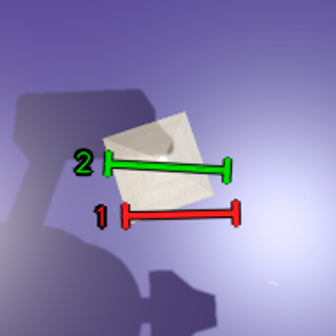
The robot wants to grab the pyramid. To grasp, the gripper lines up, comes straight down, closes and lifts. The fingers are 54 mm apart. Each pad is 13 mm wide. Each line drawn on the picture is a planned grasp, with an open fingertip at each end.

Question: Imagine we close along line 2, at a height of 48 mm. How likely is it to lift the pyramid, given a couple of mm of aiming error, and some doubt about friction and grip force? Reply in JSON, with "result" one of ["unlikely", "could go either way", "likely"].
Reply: {"result": "unlikely"}
